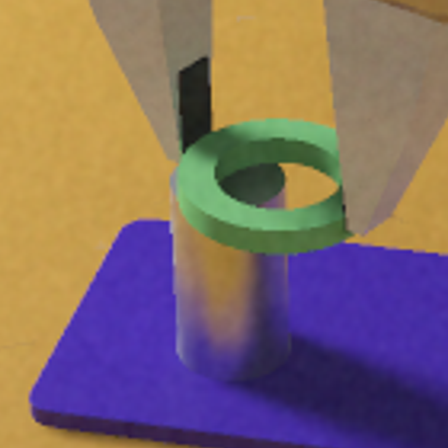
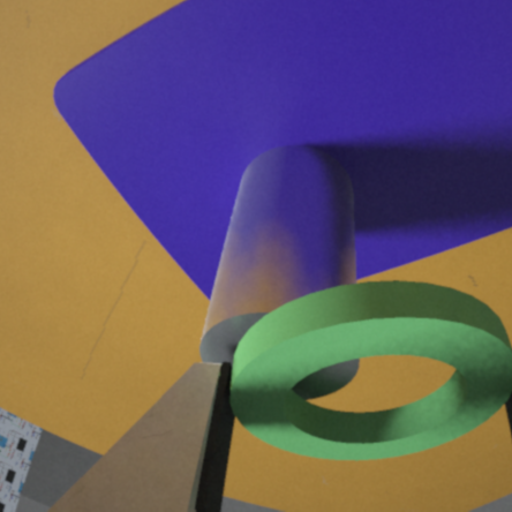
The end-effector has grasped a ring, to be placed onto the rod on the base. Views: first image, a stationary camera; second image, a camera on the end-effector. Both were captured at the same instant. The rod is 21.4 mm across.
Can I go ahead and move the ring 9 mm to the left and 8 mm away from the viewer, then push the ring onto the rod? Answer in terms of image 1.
No. Swing the ring's back end 2° to the left, pivoting on its leading end. Then make that move, and push it straight on.
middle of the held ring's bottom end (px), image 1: (278, 197)
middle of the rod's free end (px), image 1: (227, 180)
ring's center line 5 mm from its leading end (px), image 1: (278, 175)
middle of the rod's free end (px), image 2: (278, 362)
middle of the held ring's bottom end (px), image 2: (372, 371)
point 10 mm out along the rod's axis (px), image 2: (273, 428)
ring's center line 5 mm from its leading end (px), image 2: (376, 403)
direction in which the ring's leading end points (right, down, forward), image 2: [-0.06, -0.55, 0.83]
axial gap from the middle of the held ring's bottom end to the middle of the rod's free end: 1 mm
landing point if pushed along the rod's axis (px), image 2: (372, 365)
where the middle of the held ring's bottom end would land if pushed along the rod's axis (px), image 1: (278, 202)
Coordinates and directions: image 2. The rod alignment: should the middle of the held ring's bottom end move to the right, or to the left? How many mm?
left, 12 mm
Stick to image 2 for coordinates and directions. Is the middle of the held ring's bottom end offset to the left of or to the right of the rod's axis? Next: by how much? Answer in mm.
right, 12 mm
